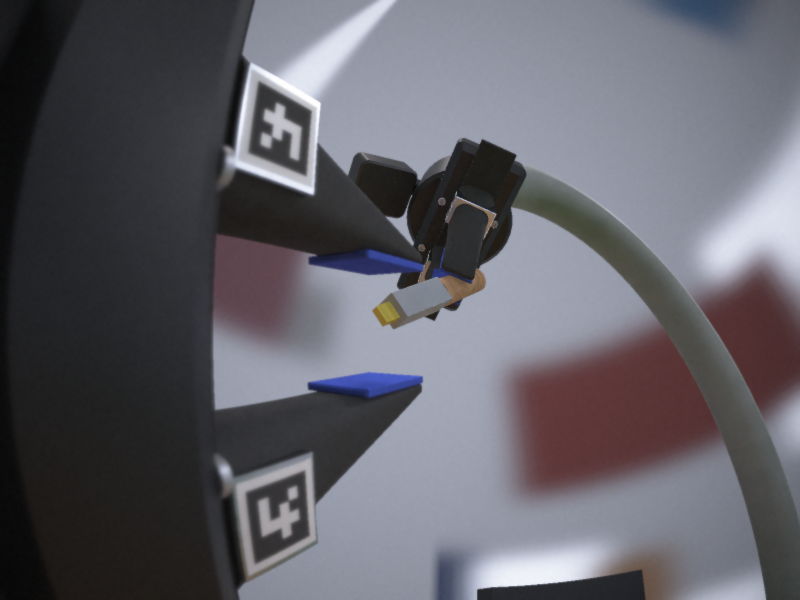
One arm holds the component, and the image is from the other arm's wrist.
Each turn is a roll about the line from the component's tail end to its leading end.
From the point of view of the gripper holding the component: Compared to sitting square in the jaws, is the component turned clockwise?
no
